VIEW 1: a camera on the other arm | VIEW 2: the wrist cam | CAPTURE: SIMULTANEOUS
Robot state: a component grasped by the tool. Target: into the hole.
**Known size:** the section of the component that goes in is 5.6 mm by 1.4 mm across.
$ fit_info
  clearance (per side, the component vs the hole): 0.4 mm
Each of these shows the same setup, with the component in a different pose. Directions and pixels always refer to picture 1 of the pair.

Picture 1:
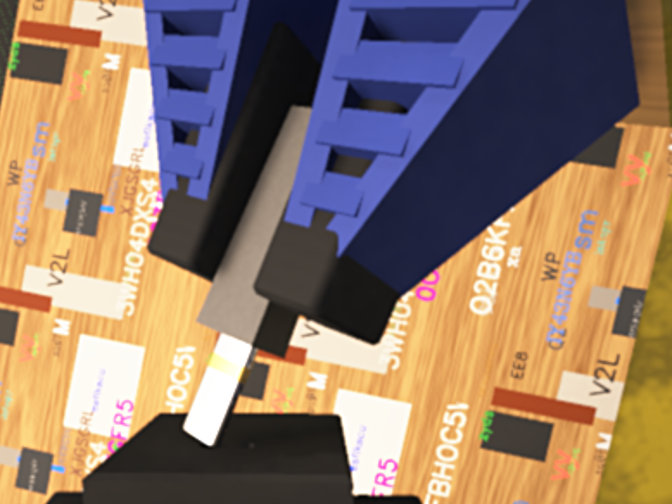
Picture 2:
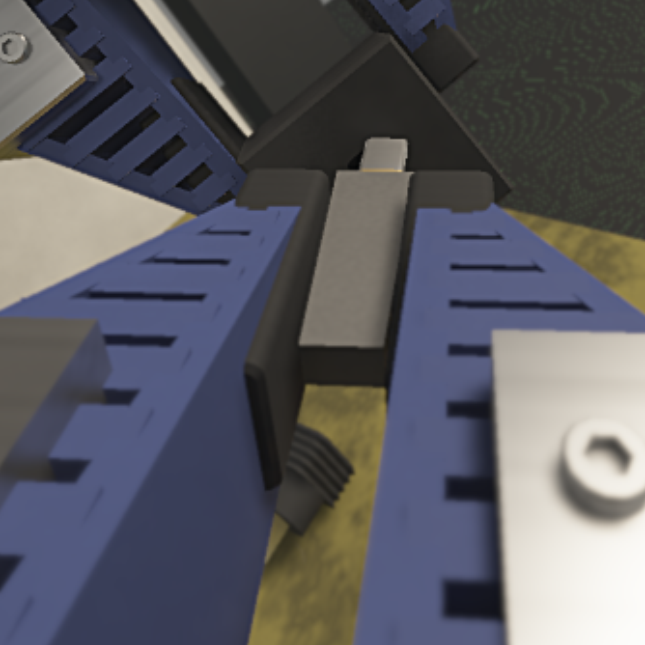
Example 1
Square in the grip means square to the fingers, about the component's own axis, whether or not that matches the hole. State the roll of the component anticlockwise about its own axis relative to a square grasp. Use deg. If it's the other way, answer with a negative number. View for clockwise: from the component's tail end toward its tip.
0
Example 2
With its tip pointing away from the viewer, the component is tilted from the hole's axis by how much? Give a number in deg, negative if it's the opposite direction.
-3
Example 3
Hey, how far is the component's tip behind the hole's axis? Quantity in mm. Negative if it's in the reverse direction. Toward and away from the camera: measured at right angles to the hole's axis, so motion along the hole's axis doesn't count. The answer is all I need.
0.6
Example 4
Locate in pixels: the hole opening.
(227, 445)
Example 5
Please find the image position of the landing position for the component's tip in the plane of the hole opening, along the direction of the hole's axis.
(201, 444)

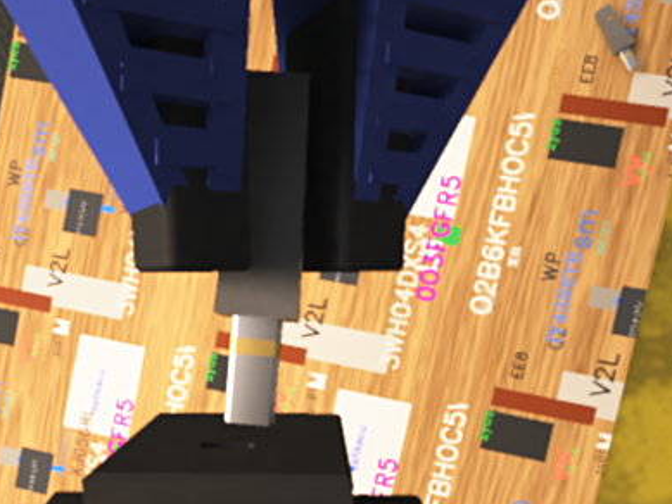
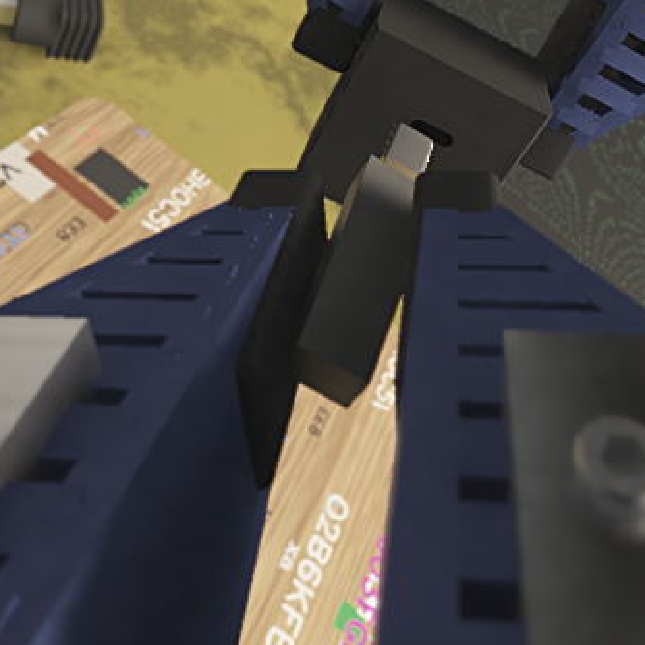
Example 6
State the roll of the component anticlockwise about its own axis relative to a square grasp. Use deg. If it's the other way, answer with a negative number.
-31
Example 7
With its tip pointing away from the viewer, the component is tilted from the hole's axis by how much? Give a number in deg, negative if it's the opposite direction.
-8
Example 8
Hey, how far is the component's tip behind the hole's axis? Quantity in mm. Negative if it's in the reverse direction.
-0.3
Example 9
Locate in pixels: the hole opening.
(227, 445)
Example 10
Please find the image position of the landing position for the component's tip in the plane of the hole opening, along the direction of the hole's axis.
(249, 445)
